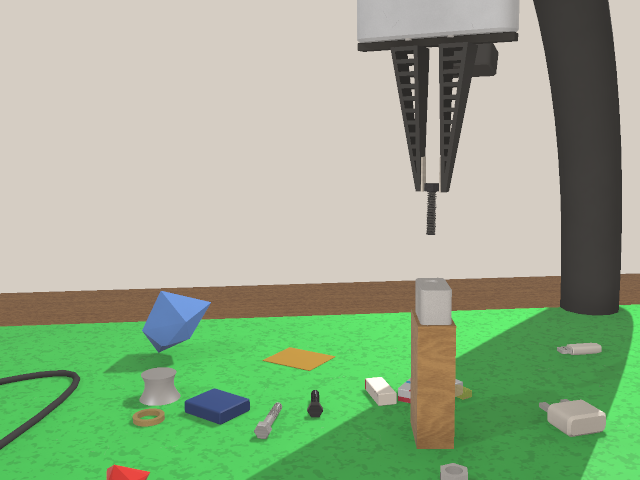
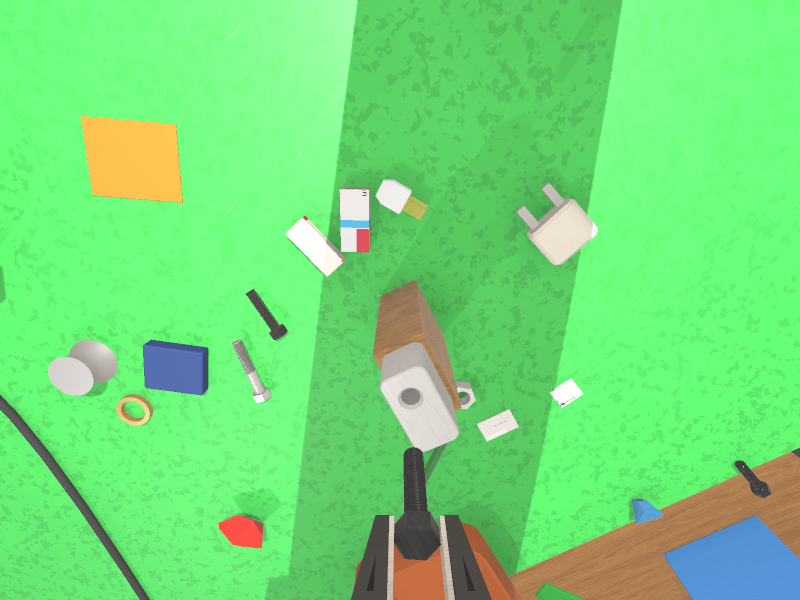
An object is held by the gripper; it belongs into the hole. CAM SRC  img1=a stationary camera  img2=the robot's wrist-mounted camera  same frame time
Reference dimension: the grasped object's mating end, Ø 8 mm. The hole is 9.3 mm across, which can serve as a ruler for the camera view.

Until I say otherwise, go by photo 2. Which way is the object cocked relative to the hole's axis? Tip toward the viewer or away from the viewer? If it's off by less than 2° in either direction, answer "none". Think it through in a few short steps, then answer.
If it were straight, the object would be seen about 40° from end-on
It's seen about 37° from end-on
Its tail end leans 40 - 37 = 3° toward the viewer, so its tip points away from the viewer
Answer: away
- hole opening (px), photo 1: (430, 281)
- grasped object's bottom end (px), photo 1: (430, 234)
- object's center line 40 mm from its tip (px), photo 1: (432, 185)
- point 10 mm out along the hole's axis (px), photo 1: (430, 269)
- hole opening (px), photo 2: (410, 398)
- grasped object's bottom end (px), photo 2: (413, 455)
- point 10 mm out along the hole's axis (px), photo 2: (411, 410)
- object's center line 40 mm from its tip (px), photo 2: (417, 540)
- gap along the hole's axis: 39.2 mm
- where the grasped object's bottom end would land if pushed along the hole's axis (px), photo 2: (410, 399)
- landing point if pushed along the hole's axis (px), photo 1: (430, 281)

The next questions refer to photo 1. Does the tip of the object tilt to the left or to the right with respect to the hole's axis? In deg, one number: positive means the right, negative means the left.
-1

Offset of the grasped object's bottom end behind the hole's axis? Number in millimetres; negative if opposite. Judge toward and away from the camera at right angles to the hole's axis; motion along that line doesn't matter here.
-0.7

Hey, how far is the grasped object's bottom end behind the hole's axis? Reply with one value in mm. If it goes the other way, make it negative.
-0.7
